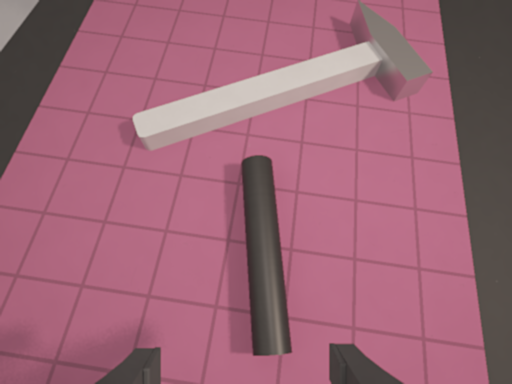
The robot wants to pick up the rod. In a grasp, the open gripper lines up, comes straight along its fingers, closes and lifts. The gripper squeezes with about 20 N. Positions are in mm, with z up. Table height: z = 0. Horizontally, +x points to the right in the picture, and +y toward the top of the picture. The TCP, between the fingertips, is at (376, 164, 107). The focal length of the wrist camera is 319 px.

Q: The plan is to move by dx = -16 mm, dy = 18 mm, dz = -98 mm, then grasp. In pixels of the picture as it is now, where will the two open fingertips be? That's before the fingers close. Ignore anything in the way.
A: (175, 319) and (266, 318)

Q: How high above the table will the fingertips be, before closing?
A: 9 mm

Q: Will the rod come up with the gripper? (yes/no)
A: no
